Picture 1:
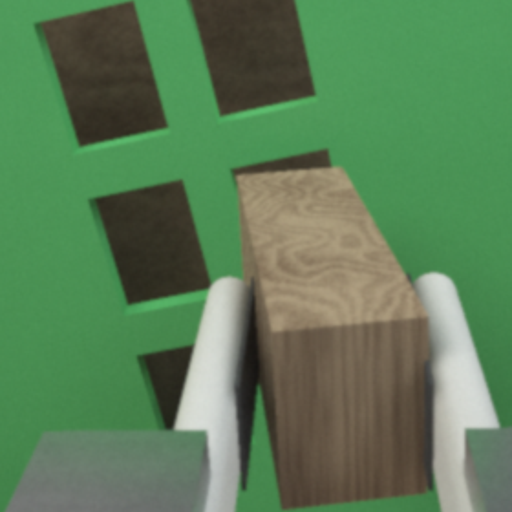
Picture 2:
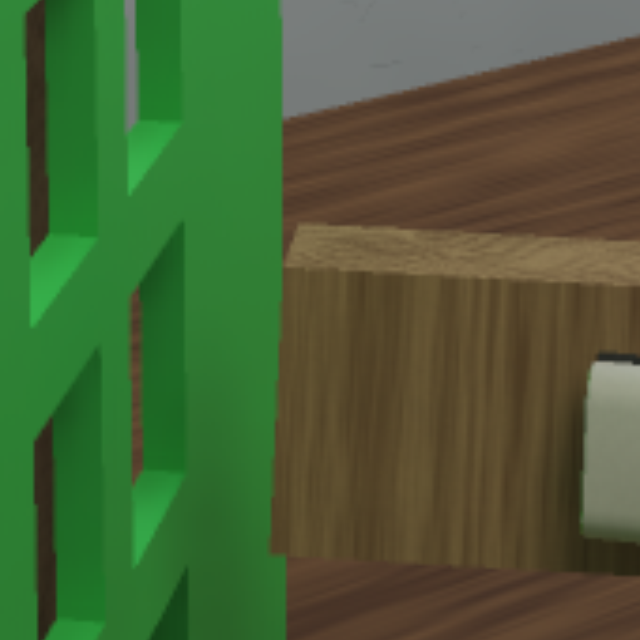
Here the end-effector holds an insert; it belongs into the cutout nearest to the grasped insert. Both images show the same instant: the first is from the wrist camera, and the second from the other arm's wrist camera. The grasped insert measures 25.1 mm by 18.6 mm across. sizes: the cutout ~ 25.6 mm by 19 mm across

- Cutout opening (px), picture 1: (293, 220)
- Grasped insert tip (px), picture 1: (292, 237)
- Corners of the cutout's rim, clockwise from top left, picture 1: (229, 168), (327, 148), (354, 269), (260, 288)
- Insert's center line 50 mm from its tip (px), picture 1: (346, 395)
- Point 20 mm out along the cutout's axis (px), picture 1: (293, 263)
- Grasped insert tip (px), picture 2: (284, 383)
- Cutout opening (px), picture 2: (159, 389)
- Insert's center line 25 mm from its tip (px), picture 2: (559, 398)
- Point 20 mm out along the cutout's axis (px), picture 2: (374, 405)
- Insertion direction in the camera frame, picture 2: [-0.99, -0.03, 0.17]
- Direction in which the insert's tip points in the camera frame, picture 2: [-1.00, -0.05, 0.03]
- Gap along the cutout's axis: 11.7 mm
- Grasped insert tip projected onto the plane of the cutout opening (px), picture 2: (159, 373)
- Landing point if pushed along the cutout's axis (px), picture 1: (292, 213)

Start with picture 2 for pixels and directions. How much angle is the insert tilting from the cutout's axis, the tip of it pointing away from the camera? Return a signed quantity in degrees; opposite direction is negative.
-8

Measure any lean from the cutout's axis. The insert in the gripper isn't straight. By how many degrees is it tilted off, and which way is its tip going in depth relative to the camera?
8°, tip toward the camera

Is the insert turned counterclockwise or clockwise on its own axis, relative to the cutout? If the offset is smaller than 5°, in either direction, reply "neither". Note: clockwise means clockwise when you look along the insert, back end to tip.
Clockwise
